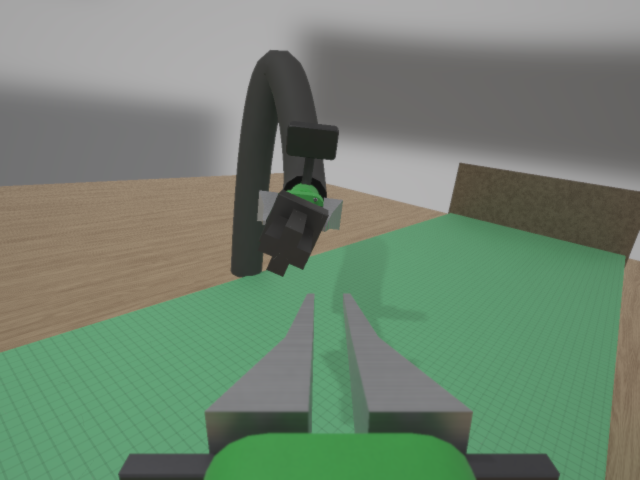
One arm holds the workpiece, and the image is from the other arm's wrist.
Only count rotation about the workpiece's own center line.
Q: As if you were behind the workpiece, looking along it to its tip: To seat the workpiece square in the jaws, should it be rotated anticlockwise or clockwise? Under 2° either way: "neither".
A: clockwise

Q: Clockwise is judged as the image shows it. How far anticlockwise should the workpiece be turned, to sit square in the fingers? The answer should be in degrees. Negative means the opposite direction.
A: 18

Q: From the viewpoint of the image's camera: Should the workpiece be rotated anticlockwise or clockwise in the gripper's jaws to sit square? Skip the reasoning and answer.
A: anticlockwise

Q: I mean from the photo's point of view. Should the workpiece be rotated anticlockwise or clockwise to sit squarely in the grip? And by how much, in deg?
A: anticlockwise, 18°

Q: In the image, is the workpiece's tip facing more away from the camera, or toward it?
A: toward
